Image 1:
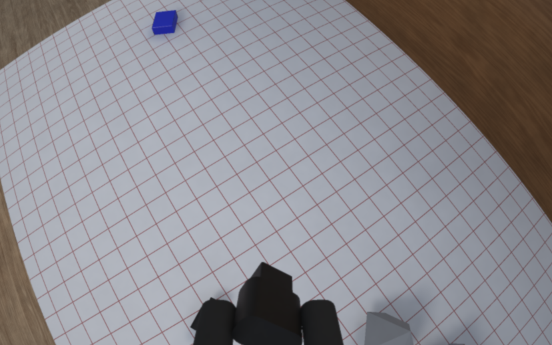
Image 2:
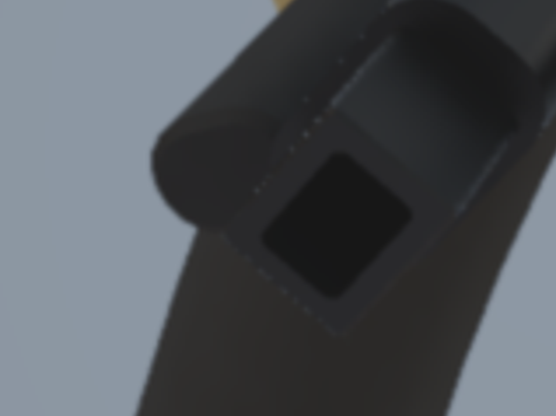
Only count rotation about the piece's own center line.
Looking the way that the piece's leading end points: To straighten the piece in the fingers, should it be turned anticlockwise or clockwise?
Anticlockwise
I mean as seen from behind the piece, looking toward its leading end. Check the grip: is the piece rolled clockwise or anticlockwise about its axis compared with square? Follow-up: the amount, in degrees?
Clockwise, 30.5°
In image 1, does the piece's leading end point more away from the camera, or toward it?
Away
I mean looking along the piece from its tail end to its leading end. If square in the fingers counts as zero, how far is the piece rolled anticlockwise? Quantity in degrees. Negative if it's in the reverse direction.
-30.5
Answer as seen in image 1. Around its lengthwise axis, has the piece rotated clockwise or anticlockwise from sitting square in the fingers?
Clockwise
